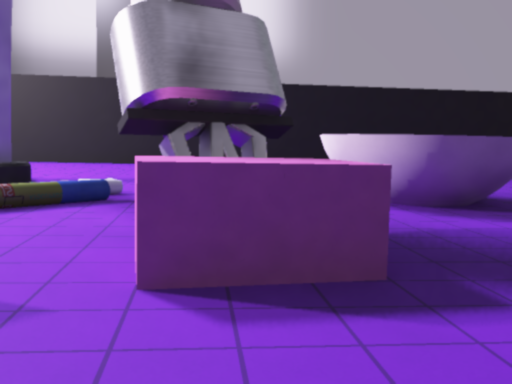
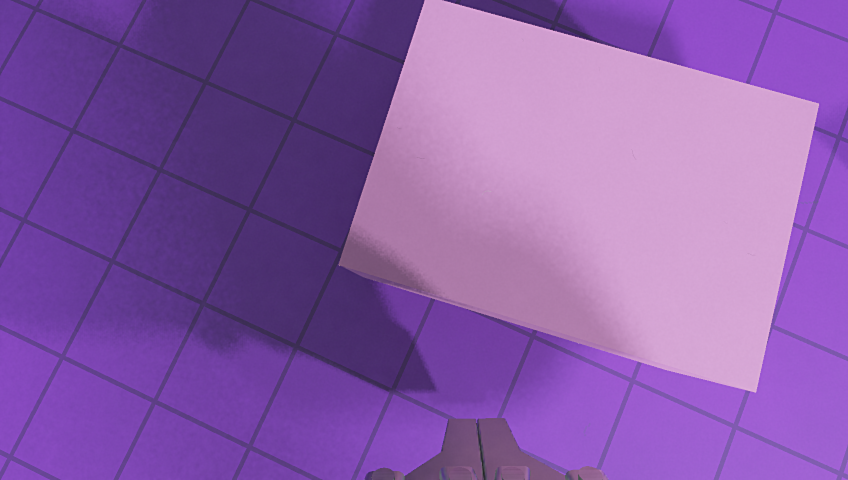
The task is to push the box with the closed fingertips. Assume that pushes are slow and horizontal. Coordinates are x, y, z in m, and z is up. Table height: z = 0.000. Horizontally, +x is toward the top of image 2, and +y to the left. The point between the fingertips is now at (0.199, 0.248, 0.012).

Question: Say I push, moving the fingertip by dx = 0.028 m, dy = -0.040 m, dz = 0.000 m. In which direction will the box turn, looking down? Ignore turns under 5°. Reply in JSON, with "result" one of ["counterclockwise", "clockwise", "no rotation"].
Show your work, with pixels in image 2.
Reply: The push goes from (476, 436) to (636, 317).
In image 2, it goes mostly right.
The center of mass is at (558, 203). Projected to the push's height, it's at (552, 208).
The push's line passes below the center of mass.
Pushing right, below the center of mass, turns it counterclockwise.
Answer: {"result": "counterclockwise"}
